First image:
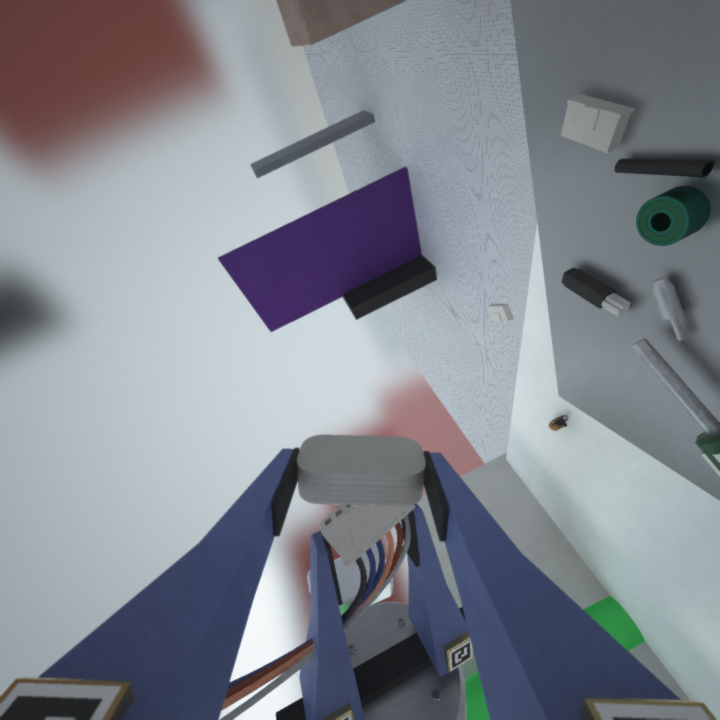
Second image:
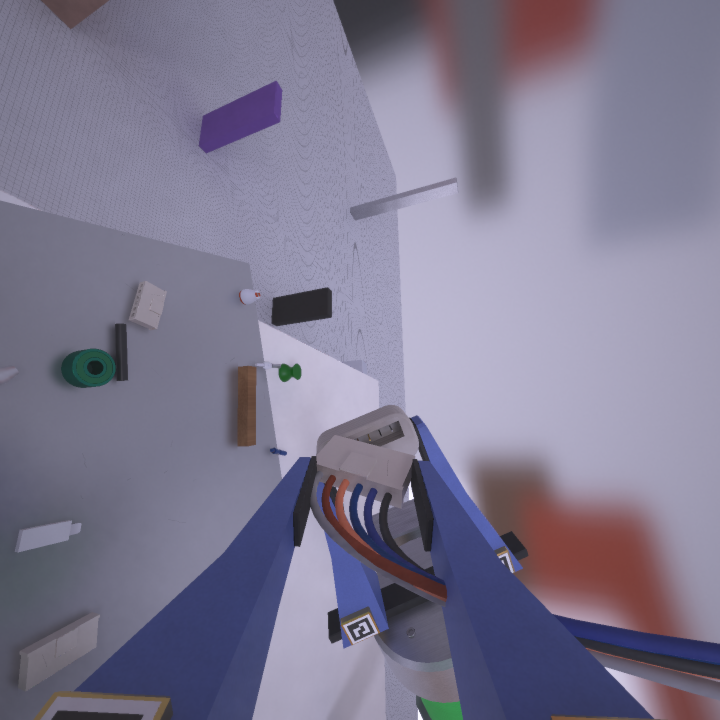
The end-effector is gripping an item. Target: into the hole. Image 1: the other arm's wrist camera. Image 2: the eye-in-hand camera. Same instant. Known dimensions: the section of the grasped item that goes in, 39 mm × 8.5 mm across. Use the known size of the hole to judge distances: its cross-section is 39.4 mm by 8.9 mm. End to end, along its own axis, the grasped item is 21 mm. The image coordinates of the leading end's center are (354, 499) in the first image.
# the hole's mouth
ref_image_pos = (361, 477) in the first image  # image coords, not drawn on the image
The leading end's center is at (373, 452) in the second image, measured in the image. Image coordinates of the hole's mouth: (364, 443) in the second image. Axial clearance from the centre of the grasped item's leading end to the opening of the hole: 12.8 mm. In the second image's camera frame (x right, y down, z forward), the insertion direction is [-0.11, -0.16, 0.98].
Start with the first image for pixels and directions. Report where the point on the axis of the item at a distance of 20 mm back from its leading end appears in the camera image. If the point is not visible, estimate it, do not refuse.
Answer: (377, 528)
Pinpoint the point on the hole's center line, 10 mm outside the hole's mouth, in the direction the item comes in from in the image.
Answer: (360, 495)
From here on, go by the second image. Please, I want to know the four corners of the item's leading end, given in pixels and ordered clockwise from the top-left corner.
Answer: (335, 434), (415, 455), (414, 471), (335, 449)
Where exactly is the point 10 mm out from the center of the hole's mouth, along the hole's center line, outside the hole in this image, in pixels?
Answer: (367, 452)
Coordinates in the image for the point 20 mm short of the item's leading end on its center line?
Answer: (354, 481)
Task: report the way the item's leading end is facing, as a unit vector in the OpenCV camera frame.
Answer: [0.41, -0.35, 0.84]
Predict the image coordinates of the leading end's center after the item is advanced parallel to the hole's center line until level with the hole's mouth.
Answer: (369, 440)
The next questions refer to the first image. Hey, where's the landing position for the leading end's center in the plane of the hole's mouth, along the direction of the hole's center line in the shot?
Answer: (355, 476)
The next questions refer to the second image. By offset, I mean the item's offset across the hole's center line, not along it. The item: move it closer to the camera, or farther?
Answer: Farther
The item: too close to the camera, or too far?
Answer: Too close
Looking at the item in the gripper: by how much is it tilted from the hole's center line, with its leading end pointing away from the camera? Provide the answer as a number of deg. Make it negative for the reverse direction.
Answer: -4
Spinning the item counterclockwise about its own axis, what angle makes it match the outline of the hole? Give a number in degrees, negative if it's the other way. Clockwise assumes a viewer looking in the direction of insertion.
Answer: 22
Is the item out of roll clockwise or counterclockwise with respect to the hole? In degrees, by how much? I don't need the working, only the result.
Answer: Clockwise, 22 degrees
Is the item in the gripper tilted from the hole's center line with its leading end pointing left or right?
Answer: Right
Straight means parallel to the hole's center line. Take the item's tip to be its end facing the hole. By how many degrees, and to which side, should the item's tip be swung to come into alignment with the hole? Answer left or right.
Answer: 33 degrees, left
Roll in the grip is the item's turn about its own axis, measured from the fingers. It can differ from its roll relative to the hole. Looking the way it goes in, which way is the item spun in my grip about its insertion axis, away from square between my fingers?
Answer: Counterclockwise
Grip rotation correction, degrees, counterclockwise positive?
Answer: -2°
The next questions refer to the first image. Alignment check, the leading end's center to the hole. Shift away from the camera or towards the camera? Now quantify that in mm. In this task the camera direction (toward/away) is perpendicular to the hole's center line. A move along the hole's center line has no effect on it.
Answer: Towards, 0.6 mm
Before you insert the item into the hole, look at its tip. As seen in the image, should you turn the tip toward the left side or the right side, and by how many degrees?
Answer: The right side, 33 degrees
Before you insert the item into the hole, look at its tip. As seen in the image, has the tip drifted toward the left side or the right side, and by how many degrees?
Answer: The left side, 33 degrees
